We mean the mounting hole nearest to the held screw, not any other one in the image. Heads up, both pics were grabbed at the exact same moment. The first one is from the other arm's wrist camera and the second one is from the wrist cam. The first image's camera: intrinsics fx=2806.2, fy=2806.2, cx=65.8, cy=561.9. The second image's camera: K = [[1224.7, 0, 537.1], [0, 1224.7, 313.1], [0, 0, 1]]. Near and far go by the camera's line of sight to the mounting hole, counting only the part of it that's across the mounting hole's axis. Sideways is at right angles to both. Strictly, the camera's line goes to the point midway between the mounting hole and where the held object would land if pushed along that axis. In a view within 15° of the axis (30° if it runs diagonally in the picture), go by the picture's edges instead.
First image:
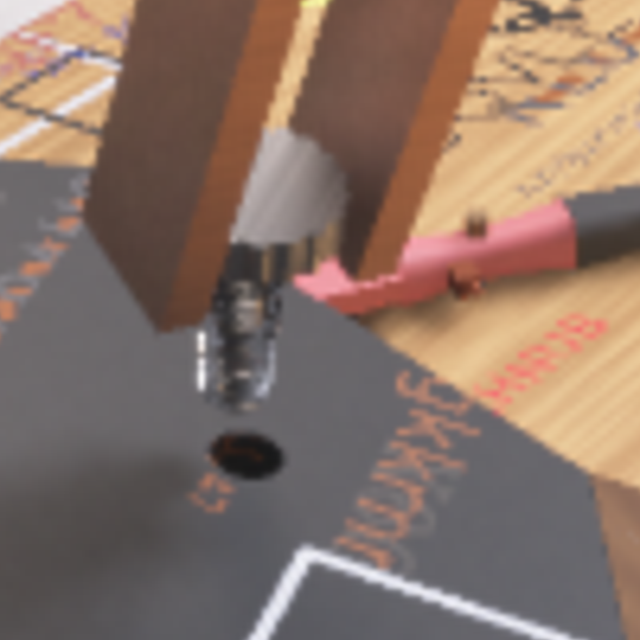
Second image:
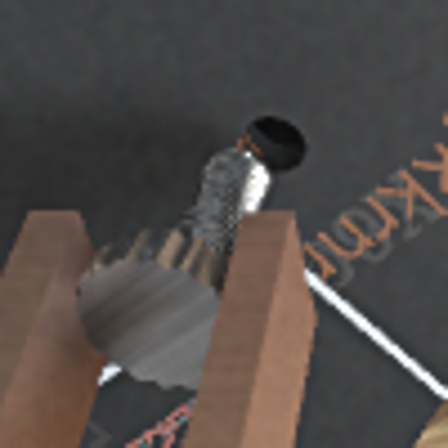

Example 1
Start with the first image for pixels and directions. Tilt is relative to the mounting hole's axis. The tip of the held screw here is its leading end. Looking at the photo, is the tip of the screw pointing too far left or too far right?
It's pointing too far right.
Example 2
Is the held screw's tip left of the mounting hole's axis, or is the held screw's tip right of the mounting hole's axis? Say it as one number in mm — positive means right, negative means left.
-2
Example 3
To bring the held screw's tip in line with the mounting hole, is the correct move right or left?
right
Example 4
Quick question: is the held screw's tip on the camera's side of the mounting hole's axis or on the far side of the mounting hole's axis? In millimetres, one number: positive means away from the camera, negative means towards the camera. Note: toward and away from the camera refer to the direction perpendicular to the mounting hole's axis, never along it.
0
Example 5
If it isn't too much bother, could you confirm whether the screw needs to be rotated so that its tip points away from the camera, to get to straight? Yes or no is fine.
No
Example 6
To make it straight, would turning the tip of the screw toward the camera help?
Yes
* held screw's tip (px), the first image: (233, 389)
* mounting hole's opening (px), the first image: (246, 454)
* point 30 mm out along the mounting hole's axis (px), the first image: (303, 154)
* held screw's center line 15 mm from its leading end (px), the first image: (249, 250)
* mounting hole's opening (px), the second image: (274, 145)
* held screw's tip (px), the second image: (239, 174)
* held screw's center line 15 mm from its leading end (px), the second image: (186, 274)
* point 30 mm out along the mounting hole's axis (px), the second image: (205, 334)
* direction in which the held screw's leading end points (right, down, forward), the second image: [0.12, -0.66, 0.74]
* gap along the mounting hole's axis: 7 mm
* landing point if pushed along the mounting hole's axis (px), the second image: (253, 137)
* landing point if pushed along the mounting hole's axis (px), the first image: (221, 453)
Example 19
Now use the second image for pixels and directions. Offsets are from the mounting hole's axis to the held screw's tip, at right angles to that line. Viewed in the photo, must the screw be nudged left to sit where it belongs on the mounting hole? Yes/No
No
